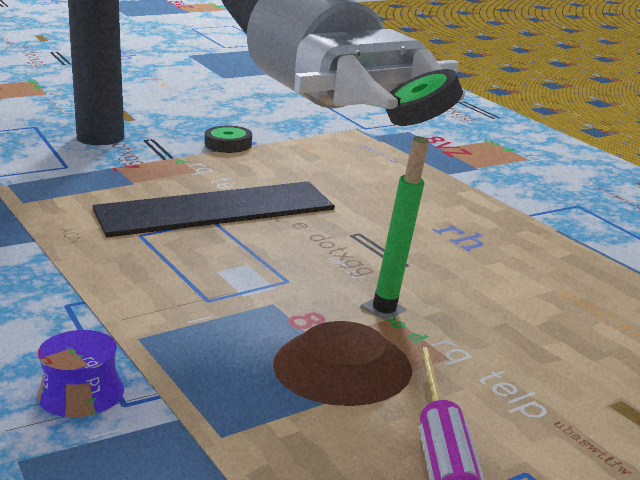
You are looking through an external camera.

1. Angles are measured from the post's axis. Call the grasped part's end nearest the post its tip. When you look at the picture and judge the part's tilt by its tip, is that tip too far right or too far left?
The tip is too far right.
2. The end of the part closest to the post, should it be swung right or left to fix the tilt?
It should be swung left.
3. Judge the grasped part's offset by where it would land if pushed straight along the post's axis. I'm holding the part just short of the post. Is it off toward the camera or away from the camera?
It's off away from the camera.
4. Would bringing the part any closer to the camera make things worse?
No
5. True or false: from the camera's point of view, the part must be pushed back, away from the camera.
False
